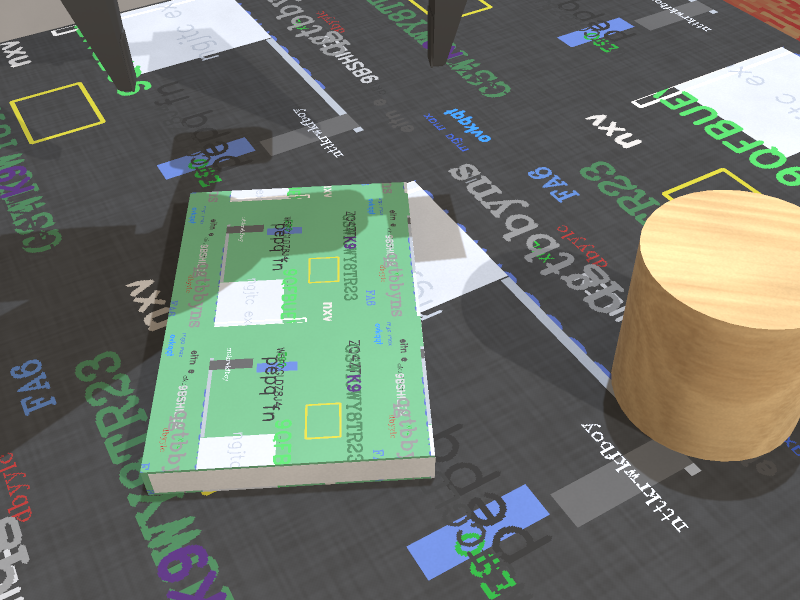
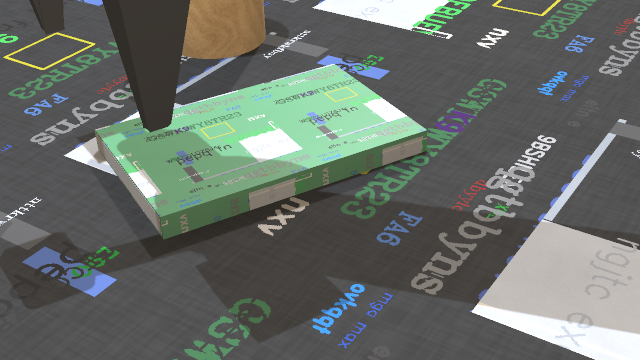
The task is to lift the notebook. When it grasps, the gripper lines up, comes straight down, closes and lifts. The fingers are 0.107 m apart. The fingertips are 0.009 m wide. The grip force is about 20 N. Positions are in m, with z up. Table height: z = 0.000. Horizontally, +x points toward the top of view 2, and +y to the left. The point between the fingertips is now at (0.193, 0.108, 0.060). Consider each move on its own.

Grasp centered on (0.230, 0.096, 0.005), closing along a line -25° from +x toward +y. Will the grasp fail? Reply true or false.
true

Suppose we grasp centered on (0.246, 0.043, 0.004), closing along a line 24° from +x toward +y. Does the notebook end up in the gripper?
No.

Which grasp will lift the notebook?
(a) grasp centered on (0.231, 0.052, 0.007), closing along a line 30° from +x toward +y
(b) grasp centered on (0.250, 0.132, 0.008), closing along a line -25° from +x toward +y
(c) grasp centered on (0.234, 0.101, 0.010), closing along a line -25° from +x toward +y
(a)

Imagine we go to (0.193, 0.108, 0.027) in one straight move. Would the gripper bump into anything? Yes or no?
No

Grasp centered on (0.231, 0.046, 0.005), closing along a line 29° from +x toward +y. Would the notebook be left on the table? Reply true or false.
false

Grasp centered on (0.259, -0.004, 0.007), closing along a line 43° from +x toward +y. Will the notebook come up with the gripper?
Yes.

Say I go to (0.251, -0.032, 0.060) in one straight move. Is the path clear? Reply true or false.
true

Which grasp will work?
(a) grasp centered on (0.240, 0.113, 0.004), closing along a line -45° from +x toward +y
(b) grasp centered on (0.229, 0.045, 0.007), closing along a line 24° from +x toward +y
(b)

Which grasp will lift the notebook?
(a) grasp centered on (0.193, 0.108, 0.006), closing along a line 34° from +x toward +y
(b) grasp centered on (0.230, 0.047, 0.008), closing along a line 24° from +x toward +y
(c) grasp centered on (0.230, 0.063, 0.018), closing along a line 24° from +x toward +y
(b)

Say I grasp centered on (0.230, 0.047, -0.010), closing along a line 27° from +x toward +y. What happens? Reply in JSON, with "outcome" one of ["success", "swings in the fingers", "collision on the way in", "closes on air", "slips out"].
{"outcome": "collision on the way in"}

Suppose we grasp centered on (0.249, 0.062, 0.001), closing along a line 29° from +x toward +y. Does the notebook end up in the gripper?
No
